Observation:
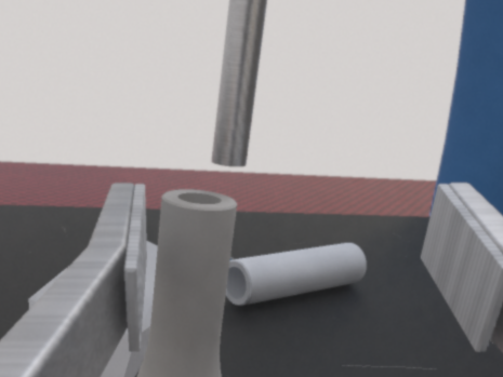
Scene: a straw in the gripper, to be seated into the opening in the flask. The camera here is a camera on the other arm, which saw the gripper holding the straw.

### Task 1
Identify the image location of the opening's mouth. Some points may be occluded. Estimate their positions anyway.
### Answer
(199, 198)
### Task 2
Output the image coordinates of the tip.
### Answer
(228, 163)
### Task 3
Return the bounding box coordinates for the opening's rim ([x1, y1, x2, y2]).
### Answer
[177, 192, 221, 204]
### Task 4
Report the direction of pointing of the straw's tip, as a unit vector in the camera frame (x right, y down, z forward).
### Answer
[-0.09, 0.95, 0.31]
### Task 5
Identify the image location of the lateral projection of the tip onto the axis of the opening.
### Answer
(203, 166)
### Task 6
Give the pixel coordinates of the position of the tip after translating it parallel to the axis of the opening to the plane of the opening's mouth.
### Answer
(224, 193)
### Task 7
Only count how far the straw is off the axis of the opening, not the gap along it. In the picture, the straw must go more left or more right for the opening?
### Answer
More left
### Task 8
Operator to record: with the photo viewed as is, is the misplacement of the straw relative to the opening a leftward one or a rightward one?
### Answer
Rightward
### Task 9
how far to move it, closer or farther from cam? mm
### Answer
closer, 6.7 mm
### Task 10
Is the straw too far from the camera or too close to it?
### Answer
Too far from the camera, by 6.7 mm.
